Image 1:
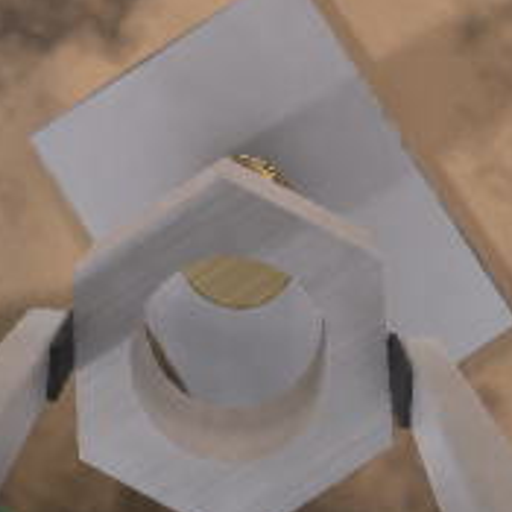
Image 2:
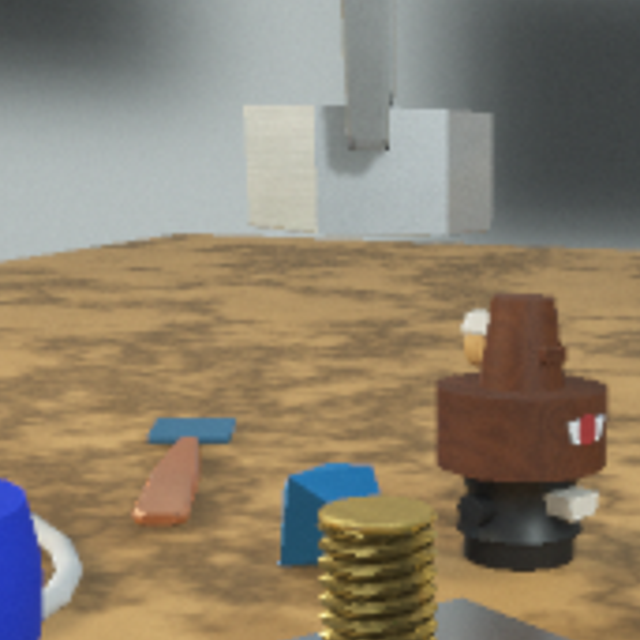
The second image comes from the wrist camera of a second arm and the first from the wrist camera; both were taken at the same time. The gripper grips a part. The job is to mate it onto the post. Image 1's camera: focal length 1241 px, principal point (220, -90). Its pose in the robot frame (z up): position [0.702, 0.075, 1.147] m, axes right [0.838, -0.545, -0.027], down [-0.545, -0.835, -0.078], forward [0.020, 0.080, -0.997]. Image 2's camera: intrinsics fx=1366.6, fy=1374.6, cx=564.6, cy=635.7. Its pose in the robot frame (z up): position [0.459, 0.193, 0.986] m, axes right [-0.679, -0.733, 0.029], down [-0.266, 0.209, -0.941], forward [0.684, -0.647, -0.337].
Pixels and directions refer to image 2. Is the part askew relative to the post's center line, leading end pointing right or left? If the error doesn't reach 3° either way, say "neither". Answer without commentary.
neither

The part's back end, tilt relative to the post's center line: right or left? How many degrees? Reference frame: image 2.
0°

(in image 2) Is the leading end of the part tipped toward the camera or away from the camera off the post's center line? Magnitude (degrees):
0°
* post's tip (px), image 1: (238, 244)
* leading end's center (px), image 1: (233, 317)
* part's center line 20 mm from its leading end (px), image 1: (230, 357)
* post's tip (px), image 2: (377, 509)
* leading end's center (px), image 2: (372, 228)
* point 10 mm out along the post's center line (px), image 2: (376, 459)
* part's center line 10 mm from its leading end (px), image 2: (371, 170)
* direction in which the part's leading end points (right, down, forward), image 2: [-0.03, 0.94, 0.34]
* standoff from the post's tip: 53.0 mm
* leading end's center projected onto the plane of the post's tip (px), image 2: (377, 509)
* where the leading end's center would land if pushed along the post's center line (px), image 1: (238, 244)
